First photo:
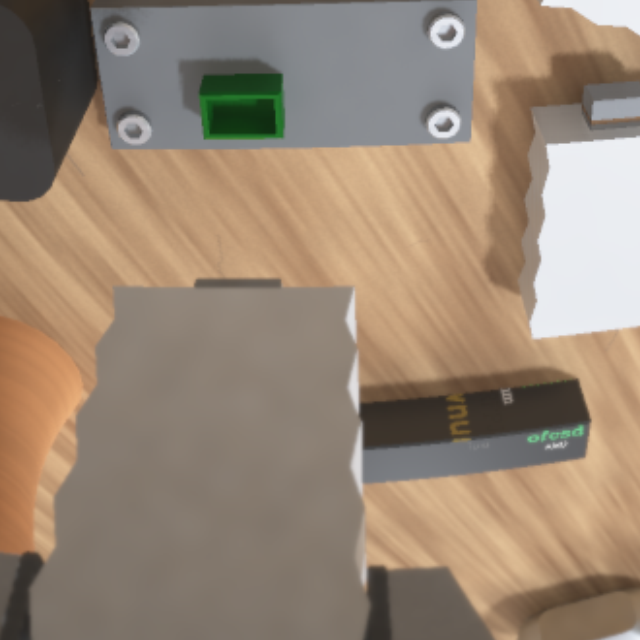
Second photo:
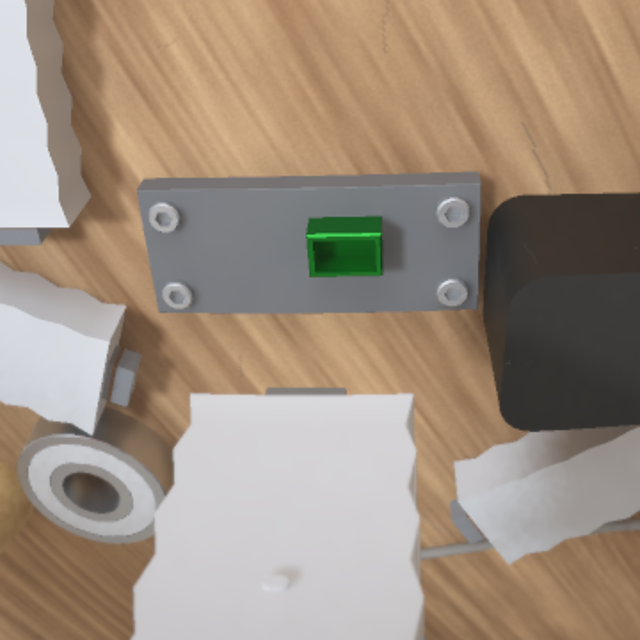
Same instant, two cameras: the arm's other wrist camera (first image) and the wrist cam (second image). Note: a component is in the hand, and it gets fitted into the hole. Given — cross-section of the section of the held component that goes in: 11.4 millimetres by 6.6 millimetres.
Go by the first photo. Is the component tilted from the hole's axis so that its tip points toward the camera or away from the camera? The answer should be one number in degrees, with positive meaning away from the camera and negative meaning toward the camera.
0
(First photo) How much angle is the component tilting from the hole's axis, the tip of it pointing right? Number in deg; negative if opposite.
0
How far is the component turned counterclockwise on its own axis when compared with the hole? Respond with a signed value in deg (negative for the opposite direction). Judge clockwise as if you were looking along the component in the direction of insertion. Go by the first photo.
0
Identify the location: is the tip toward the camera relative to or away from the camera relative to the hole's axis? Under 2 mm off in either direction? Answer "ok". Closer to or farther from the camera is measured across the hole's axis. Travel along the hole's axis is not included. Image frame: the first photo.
ok
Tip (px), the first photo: (240, 296)
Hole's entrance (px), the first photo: (241, 117)
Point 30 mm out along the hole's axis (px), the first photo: (225, 218)
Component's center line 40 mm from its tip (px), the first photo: (213, 547)
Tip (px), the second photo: (308, 404)
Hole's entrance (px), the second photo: (344, 256)
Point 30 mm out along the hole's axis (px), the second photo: (336, 350)
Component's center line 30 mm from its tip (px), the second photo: (289, 566)
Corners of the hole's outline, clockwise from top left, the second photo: (312, 240), (375, 239), (376, 271), (315, 272)
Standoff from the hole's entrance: 45.3 mm
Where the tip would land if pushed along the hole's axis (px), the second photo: (327, 248)
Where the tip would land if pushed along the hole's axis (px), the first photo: (260, 125)
